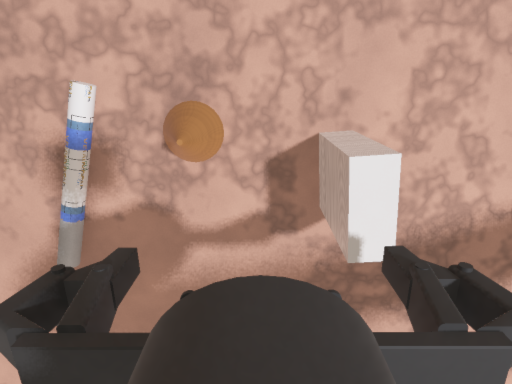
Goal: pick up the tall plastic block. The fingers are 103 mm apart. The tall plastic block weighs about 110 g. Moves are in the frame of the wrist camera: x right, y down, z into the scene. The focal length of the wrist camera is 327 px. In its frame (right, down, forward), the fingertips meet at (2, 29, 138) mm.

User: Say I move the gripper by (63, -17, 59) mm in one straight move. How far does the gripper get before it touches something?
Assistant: All the way

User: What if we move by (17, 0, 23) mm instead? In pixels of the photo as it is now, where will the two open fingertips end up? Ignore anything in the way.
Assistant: (190, 250) and (399, 249)

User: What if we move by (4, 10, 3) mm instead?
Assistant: (151, 281) and (389, 280)

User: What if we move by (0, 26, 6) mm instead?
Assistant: (143, 315) and (377, 314)

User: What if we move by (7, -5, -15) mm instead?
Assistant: (143, 256) and (417, 254)
